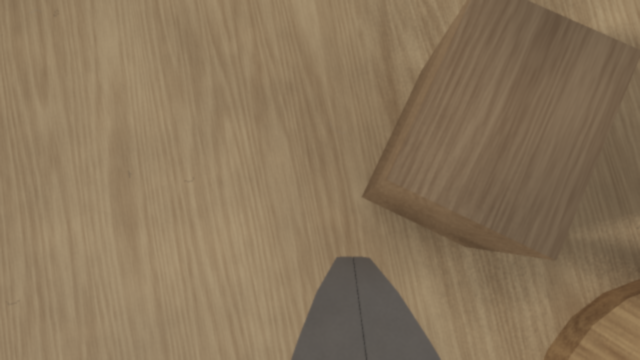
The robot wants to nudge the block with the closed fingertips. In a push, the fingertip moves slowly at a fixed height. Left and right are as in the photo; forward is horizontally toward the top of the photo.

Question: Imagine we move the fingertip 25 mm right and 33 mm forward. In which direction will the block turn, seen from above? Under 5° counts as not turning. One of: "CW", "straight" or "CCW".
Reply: CW
